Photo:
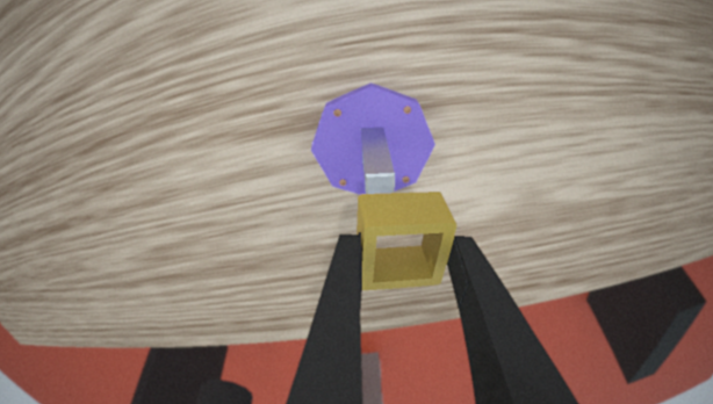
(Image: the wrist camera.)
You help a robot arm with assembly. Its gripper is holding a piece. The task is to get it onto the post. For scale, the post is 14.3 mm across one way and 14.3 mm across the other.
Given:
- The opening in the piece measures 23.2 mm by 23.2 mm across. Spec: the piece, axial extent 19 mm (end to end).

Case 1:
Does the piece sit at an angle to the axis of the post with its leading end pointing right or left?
Left
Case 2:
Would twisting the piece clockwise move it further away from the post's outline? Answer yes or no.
Yes
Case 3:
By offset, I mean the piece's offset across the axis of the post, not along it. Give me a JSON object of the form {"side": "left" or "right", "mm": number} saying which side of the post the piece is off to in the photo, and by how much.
{"side": "right", "mm": 4}
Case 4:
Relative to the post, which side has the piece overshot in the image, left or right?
Right
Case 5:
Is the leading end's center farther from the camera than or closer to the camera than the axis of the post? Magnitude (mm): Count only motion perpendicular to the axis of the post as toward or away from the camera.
6 mm closer
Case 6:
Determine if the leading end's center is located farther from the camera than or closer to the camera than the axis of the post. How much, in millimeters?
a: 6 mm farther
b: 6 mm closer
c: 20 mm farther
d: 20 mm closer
b
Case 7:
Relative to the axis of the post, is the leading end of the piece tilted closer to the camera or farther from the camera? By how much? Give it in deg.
4° closer
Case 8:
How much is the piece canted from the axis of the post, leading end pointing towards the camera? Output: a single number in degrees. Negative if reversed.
4
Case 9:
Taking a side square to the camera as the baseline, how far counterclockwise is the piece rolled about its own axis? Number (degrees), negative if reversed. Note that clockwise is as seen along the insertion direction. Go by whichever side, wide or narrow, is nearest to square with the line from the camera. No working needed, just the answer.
-19
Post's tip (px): [380, 187]
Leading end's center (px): [396, 225]
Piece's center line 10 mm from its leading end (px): [402, 242]
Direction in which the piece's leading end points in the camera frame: [-0.10, -0.66, 0.75]
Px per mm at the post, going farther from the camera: 1.7
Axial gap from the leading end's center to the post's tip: 41 mm
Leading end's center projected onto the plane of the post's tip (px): [387, 174]
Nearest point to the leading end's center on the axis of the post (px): [388, 239]
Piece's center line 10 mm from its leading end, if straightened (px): [399, 241]
